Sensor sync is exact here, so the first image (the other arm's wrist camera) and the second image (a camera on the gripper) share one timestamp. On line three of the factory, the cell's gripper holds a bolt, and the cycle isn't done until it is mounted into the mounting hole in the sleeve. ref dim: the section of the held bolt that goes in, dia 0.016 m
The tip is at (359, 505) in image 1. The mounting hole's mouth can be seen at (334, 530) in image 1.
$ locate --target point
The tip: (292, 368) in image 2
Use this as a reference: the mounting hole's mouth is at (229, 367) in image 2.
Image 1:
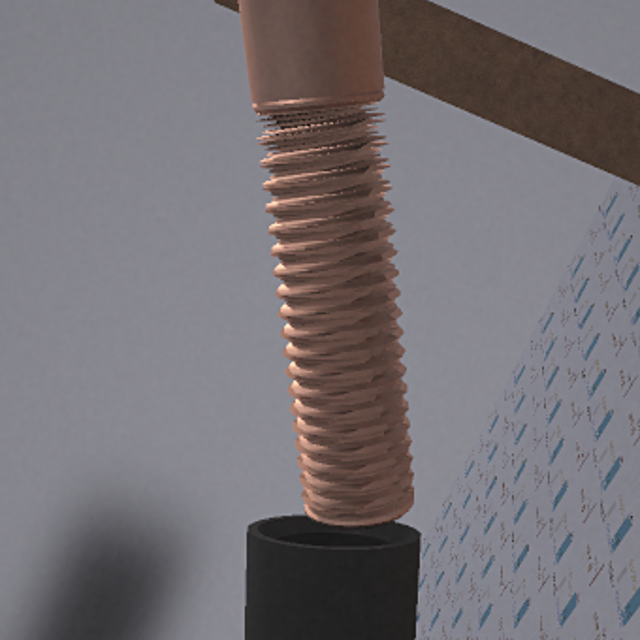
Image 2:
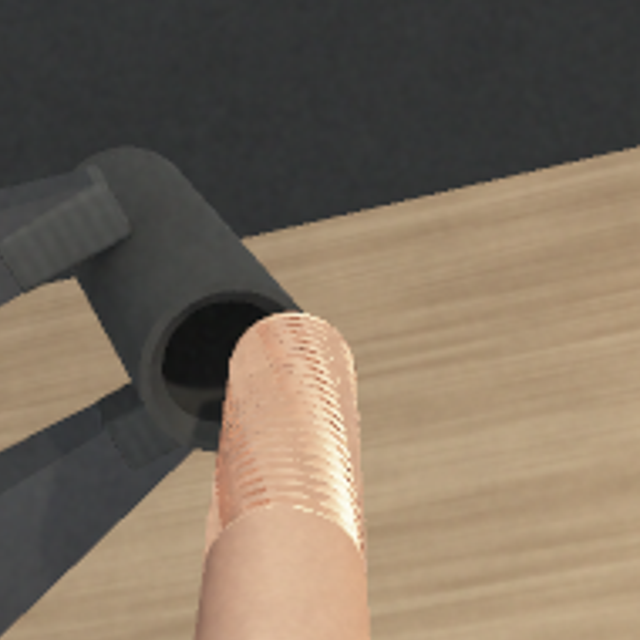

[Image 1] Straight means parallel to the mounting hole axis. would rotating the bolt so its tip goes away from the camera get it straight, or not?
no

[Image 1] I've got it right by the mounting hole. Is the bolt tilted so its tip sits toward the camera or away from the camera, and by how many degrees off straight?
Tip away from the camera, 16°

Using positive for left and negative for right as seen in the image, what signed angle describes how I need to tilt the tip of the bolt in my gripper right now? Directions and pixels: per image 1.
8°

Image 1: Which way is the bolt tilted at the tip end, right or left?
Right

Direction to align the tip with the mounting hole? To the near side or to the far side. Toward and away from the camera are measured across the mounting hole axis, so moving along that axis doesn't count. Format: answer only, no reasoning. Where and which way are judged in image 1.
near side

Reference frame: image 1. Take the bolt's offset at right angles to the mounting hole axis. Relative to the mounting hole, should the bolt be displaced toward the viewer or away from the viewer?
Toward the viewer
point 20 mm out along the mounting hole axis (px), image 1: (340, 379)
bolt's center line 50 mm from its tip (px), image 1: (320, 122)
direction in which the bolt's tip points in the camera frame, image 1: [0.09, 0.91, 0.41]
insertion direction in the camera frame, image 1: [-0.04, 0.99, 0.15]
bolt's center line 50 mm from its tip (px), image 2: (284, 565)
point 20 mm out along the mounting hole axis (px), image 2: (274, 431)
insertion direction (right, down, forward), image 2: [-0.29, -0.33, 0.90]
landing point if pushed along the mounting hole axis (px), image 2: (286, 361)
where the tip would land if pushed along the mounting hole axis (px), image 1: (358, 521)
